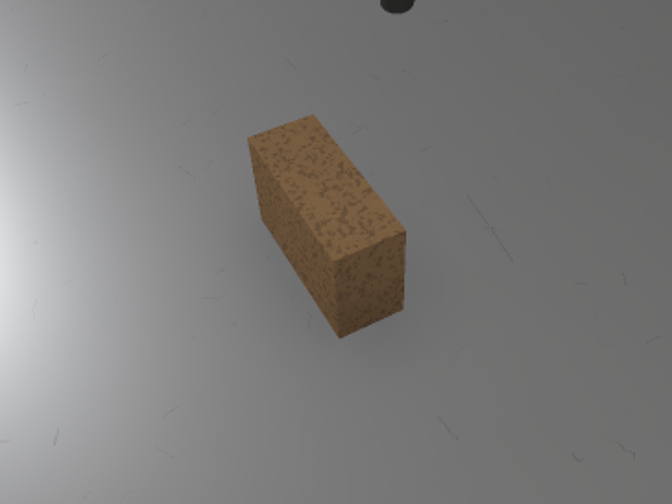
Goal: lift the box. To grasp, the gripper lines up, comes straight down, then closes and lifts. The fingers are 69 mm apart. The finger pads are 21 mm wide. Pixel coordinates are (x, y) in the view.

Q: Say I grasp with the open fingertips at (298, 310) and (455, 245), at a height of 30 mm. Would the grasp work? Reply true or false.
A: true
